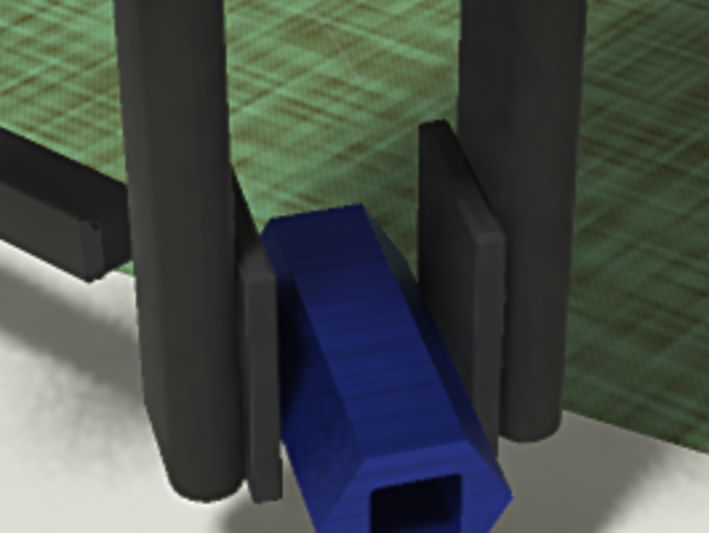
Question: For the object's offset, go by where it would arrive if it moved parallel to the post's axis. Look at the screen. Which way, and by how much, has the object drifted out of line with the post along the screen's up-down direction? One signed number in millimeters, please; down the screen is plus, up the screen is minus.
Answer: -4 mm
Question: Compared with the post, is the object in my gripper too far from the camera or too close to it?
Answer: It's too far from the camera.
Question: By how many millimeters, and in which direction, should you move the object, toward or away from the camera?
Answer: 5 mm toward the camera
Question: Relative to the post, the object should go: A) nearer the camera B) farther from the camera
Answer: A
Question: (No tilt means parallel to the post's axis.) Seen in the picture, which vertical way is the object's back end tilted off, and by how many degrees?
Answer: Down, 27°
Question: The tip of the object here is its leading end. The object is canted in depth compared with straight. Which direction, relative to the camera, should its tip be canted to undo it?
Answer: Toward the camera
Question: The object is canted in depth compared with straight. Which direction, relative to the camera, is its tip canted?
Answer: Away from the camera
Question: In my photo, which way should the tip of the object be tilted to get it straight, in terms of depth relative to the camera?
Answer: Toward the camera
